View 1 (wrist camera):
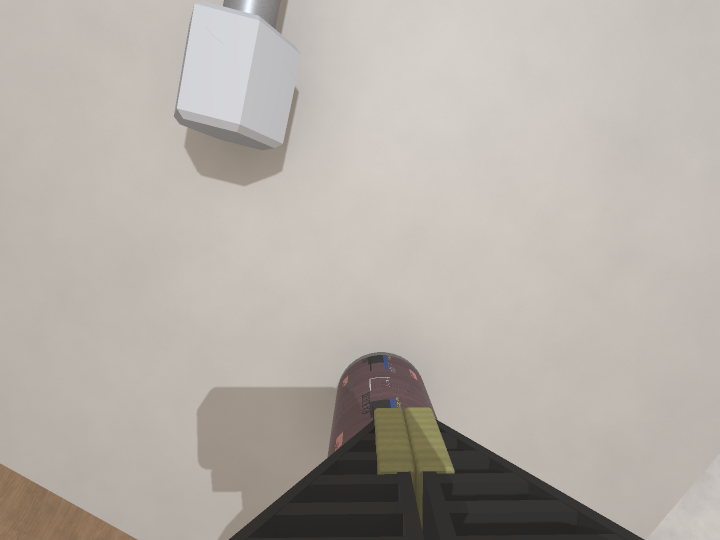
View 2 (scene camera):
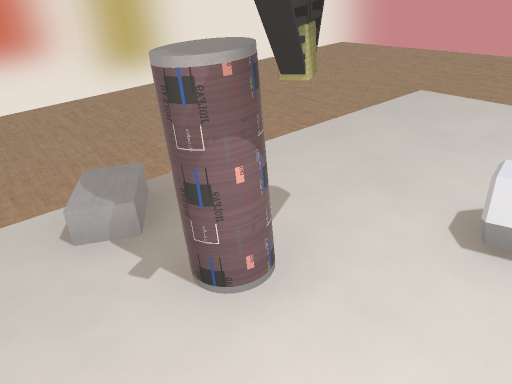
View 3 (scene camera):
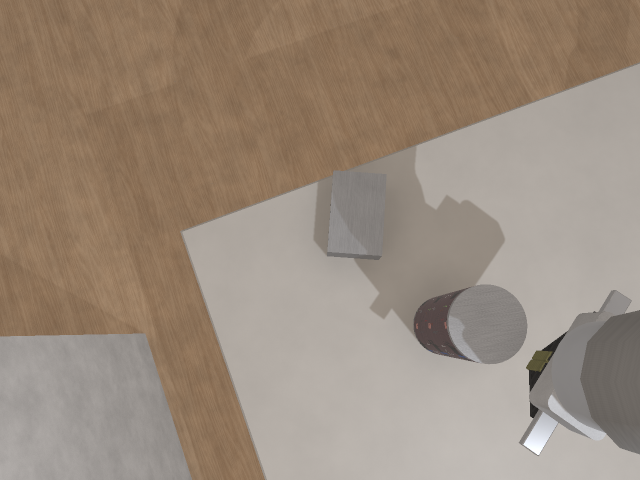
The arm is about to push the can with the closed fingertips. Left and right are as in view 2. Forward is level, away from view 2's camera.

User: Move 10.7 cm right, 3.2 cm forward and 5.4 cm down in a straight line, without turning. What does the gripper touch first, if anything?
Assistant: Nothing
